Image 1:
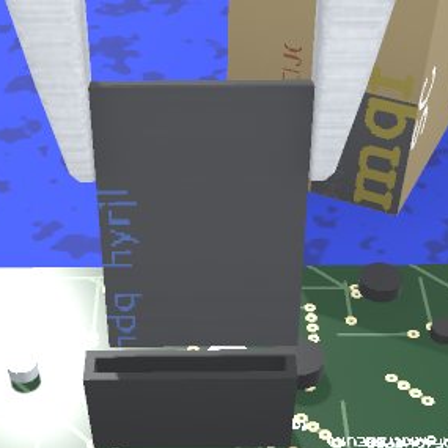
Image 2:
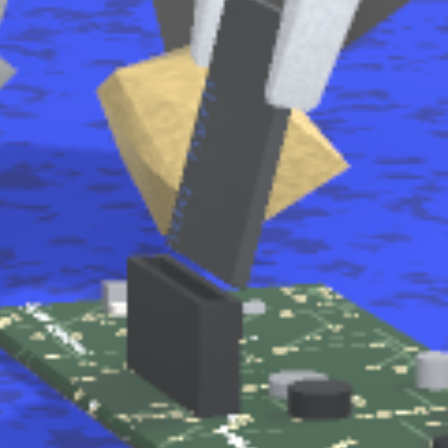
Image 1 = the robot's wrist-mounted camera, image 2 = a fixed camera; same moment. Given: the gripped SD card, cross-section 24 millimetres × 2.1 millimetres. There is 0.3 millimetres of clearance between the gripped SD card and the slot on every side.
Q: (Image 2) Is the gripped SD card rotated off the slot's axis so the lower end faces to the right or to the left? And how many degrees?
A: Left, 13.2 degrees
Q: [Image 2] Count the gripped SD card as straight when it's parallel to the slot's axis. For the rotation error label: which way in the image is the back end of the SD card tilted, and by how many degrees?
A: Right, 13.2°
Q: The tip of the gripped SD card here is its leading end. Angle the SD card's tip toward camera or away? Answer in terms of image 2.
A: away
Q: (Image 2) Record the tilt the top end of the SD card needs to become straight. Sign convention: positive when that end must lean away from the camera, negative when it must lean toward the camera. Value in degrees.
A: -4.6°
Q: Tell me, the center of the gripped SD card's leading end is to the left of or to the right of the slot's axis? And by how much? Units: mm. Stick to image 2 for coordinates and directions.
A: Right, 2.6 mm
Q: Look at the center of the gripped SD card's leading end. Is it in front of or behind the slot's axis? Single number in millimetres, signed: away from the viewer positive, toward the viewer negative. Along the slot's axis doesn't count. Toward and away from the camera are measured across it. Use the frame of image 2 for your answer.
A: -0.9
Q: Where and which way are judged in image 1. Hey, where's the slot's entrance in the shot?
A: (190, 364)
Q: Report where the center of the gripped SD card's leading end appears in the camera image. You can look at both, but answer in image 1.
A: (203, 343)
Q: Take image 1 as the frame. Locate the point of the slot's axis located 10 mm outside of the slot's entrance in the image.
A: (188, 305)
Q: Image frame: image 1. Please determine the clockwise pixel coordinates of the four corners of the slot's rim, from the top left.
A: (95, 357), (285, 355), (287, 371), (93, 372)
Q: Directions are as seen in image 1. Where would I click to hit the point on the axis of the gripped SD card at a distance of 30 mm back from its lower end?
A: (201, 101)
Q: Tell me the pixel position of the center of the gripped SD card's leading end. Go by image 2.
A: (205, 267)
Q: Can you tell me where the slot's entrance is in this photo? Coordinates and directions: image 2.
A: (183, 278)
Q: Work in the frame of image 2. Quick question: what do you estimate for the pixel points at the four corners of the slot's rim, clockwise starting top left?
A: (140, 258), (161, 256), (228, 299), (206, 301)
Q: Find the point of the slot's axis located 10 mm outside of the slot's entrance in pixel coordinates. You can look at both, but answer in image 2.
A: (184, 196)
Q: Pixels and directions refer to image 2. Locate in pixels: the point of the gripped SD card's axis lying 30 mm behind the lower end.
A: (265, 21)
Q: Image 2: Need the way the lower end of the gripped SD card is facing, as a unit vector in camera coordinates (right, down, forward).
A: [-0.21, 0.94, 0.27]
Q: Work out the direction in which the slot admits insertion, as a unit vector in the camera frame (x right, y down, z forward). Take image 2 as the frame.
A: [0.02, 0.94, 0.33]
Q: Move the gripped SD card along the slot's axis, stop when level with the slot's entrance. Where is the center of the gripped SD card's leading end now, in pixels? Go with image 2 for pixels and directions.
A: (204, 280)
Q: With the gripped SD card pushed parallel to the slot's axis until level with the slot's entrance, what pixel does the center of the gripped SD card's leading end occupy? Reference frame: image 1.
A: (203, 352)
